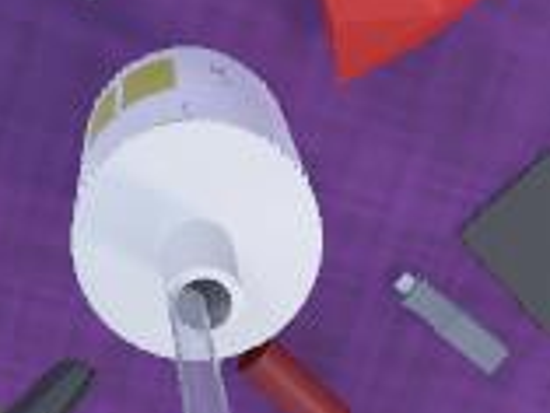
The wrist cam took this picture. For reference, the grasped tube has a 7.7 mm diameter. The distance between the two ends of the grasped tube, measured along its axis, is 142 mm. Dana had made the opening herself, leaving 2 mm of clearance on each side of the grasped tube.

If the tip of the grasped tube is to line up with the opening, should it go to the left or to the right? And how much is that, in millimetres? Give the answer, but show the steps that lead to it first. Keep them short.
Tip at (186, 305), opening at (204, 304)
Gap along the axis ≈ 0.8 mm
Pushed straight in, it lands at (186, 304)
Its miss has a component of 17.5 px to the left
Scale that way ≈ 4.83 px/mm
Offset = 17.5 / 4.83 = 3.6 mm
Answer: Right, 3.6 mm
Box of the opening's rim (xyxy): [176, 278, 232, 330]
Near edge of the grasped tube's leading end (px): (185, 288)
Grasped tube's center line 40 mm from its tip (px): (203, 394)
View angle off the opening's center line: 22°
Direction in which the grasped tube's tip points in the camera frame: [-0.11, -0.51, 0.85]
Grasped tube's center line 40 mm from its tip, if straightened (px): (193, 389)
